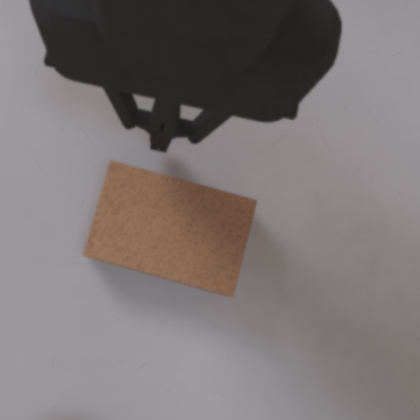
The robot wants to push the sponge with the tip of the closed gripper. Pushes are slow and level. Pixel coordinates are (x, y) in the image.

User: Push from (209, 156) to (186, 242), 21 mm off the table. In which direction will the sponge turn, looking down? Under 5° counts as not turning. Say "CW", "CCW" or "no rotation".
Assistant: CW
